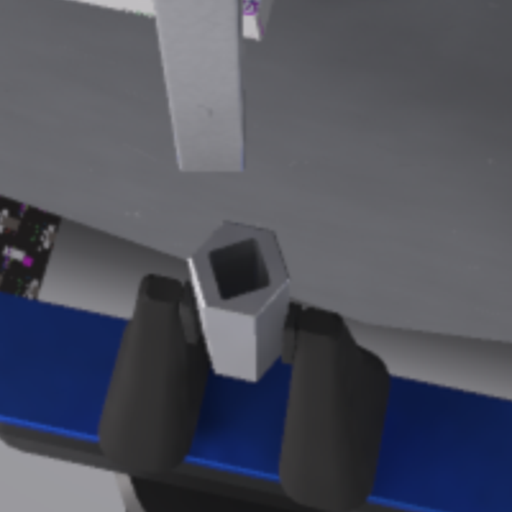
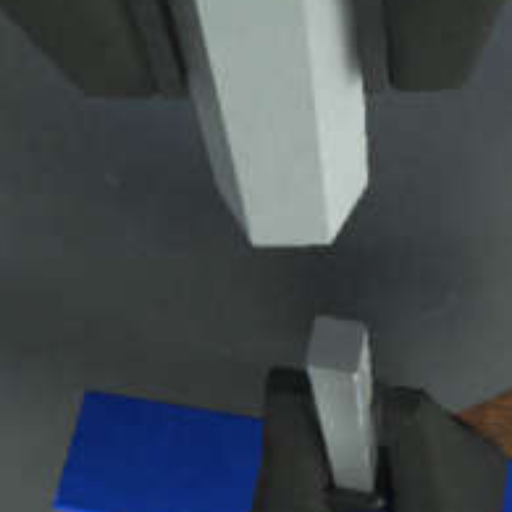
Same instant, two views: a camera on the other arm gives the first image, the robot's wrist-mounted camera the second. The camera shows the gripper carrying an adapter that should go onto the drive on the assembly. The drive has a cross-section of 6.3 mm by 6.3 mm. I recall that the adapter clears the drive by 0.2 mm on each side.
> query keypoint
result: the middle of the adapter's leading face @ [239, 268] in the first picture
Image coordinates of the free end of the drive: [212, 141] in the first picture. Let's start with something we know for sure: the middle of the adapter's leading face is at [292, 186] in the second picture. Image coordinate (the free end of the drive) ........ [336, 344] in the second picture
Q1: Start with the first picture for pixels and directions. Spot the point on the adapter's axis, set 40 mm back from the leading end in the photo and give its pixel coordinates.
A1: [243, 329]
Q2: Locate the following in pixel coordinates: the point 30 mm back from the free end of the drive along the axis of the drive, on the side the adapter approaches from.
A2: [221, 234]
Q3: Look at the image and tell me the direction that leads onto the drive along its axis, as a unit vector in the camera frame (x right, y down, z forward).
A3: [0.04, -0.48, -0.88]
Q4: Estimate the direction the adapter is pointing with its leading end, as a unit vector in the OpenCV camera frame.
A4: [0.04, -0.44, -0.90]
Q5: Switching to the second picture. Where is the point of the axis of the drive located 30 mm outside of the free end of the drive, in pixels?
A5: [322, 257]
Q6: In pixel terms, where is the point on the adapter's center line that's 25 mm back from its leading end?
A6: [270, 40]
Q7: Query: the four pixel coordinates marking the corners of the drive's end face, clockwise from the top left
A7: [315, 315], [366, 323], [357, 374], [305, 365]
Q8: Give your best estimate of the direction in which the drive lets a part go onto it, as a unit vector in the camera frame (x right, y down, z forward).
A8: [0.00, 0.45, 0.89]
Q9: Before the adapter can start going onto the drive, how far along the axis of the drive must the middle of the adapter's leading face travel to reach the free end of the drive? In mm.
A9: 46.2 mm
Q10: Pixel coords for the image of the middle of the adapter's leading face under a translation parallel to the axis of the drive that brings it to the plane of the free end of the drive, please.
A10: [321, 338]
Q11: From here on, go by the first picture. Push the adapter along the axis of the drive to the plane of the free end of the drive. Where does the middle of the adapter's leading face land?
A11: [232, 136]
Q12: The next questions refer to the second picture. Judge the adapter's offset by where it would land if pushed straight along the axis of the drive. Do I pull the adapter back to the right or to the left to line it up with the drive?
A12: right
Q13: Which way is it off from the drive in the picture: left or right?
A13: Left
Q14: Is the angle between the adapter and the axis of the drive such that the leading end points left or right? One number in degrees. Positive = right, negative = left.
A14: -1
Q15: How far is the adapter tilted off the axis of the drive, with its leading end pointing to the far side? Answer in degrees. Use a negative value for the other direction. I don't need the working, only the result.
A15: -2
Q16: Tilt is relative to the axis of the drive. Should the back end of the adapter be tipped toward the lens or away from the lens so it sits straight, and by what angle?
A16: Toward the lens, 2°
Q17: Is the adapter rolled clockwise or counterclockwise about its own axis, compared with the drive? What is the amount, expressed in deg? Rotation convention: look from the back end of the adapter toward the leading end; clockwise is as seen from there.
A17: Clockwise, 19°
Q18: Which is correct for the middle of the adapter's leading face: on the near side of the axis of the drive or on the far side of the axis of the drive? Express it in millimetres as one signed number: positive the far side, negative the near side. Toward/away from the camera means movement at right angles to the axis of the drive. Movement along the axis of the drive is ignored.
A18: 1.1
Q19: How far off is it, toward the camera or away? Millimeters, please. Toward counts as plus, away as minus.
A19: -1.1 mm
